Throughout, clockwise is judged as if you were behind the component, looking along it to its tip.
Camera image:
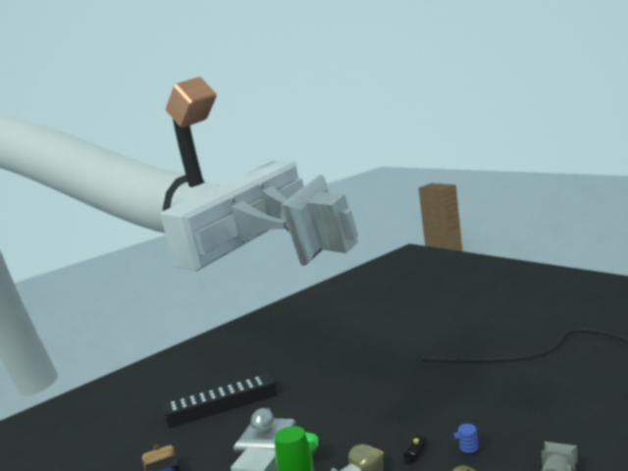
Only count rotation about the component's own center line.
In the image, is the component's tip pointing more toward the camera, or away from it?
toward
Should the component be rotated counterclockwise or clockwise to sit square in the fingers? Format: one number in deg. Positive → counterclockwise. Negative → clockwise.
9
